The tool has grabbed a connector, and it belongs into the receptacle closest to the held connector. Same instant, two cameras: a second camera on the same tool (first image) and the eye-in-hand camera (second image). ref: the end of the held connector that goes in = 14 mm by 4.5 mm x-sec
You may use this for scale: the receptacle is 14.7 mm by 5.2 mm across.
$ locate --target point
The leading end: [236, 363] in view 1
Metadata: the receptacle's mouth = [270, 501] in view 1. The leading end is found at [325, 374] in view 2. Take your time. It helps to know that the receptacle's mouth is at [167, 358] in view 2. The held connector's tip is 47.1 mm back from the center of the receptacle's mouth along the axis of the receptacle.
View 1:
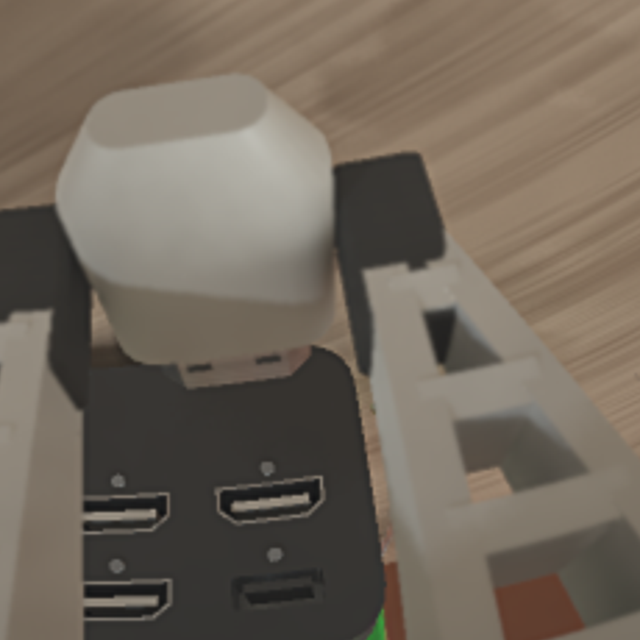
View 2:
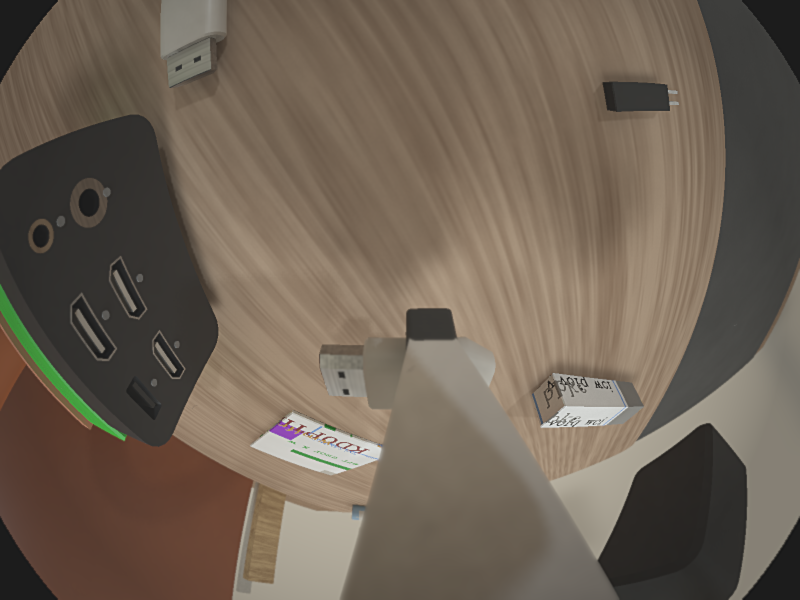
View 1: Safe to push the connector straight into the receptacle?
Yes. It's lined up and straight, so slide it straight in.
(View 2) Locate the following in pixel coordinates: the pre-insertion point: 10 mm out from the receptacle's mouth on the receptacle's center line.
[192, 362]
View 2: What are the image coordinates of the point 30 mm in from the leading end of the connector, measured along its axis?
[467, 374]
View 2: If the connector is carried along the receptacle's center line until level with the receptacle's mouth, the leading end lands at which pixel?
[167, 358]
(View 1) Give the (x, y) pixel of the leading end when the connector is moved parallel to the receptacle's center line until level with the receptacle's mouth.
[271, 501]
